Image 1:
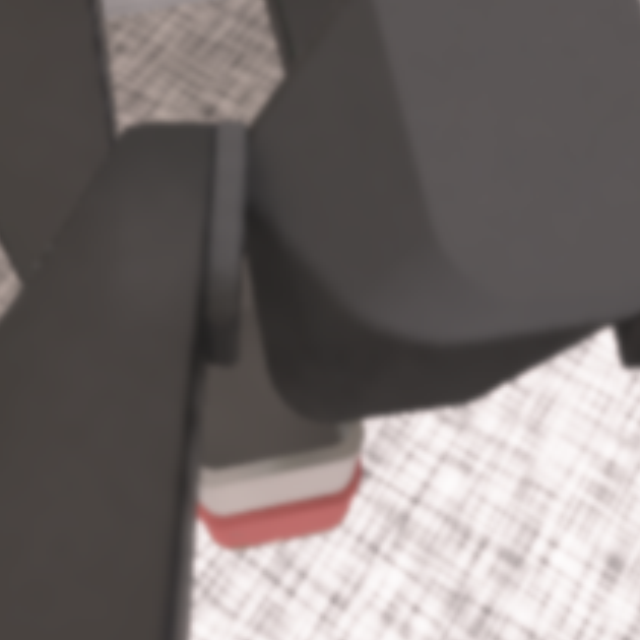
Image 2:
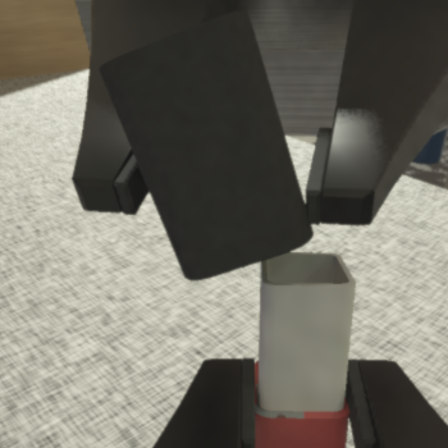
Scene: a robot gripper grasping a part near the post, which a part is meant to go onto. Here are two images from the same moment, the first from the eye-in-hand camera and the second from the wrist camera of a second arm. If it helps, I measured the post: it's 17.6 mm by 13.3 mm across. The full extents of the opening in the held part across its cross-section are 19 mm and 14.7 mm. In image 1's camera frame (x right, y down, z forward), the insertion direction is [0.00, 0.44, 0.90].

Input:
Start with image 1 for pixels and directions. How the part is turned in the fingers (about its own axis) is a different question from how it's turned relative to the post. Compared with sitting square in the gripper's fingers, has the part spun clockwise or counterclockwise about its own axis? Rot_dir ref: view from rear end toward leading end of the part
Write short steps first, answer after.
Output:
Across its leading end, its midline runs from [330, 120] to [399, 416]
Square in the fingers, that would run from [359, 122] to [366, 417]
So it's rolled about 12° counterclockwise
So: Counterclockwise
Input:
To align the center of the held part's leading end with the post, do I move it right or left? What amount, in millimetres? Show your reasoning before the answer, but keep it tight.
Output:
Leading end at [363, 260], post at [256, 350]
Gap along the axis ≈ 4.7 mm
Pushed straight on, it lands at [359, 277]
Its miss has a component of 103.4 px right
Scale that way ≈ 13.47 px/mm
Offset = 103.4 / 13.47 = 7.7 mm
So: Left, 7.7 mm
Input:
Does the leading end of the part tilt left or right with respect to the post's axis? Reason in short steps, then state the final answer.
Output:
Leading end at [363, 260]
20 mm back along its center line: [491, 143]
If it were straight, that would be at [382, 163]
The difference has a component of 112.5 px right
At about 17.23 px/mm, that's 112.5 / 17.23 = 6.5 mm
Its rear end leans asin(6.5 / 20) = 19° that way, so its leading end points left
So: Left
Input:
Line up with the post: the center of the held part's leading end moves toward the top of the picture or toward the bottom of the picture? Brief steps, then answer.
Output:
Leading end at [363, 260], post at [256, 350]
Gap along the axis ≈ 4.7 mm
Pushed straight on, it lands at [359, 277]
Its miss has a component of 72.6 px toward the top of the picture
Scale that way ≈ 13.42 px/mm
Offset = 72.6 / 13.42 = 5.4 mm
So: Down
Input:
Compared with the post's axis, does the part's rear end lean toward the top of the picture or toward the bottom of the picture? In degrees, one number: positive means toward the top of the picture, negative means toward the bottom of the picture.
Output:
5
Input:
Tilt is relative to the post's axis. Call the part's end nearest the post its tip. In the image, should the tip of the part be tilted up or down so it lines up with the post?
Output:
up
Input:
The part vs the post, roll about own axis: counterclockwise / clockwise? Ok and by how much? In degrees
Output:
0 degrees
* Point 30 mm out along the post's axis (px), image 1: [244, 226]
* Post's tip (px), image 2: [304, 267]
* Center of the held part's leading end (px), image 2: [249, 242]
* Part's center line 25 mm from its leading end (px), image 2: [184, 57]
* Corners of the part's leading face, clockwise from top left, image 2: [198, 241], [302, 206], [318, 243], [181, 288]
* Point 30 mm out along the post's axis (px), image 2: [317, 47]
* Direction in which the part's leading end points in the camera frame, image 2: [0.32, 0.87, 0.38]
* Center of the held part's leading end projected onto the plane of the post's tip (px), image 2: [248, 274]
